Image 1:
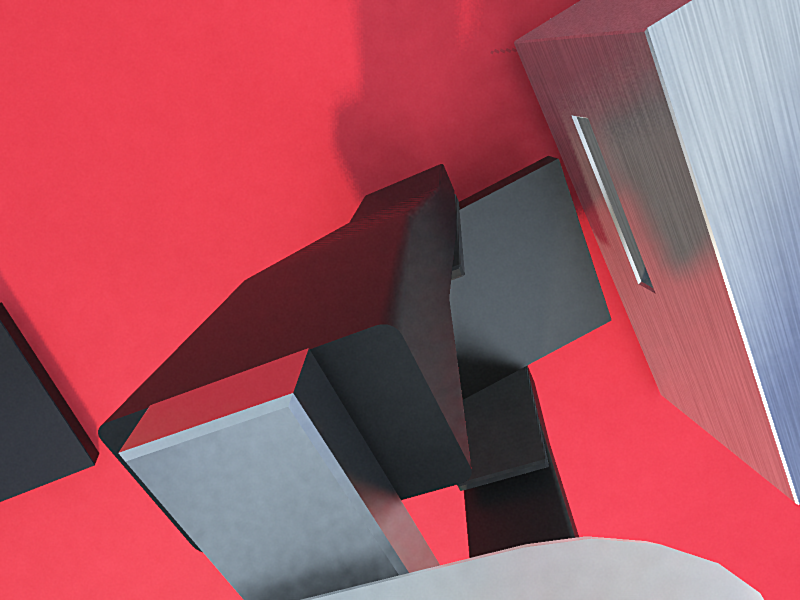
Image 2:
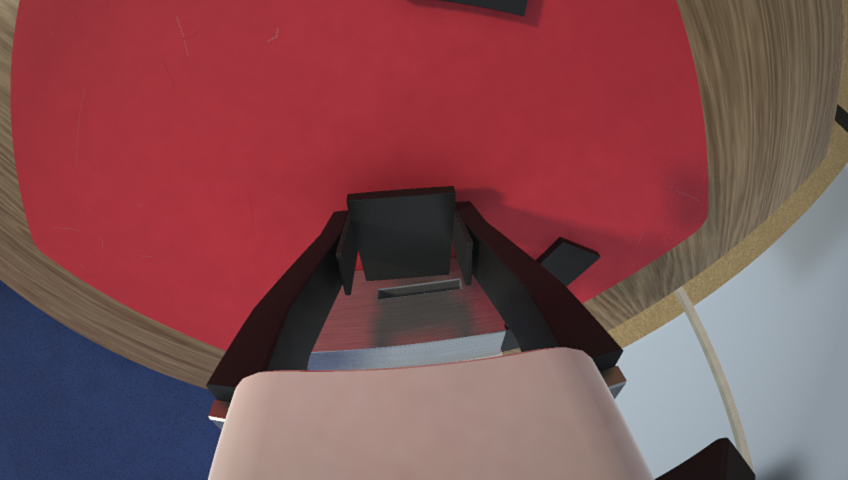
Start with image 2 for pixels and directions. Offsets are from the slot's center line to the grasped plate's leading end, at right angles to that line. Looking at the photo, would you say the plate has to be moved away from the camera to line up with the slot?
No
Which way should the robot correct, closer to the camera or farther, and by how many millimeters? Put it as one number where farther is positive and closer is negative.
-5.2 mm
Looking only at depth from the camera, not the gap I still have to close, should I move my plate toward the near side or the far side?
Toward the near side.
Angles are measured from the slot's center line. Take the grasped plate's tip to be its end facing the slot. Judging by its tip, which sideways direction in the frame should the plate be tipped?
Right
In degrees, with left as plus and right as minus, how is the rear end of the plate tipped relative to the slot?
-4.4°
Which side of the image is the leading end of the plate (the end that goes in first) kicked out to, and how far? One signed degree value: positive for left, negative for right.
4.4°
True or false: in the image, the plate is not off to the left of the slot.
False
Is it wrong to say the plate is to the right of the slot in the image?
Yes
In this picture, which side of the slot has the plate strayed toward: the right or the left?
It has strayed toward the left.
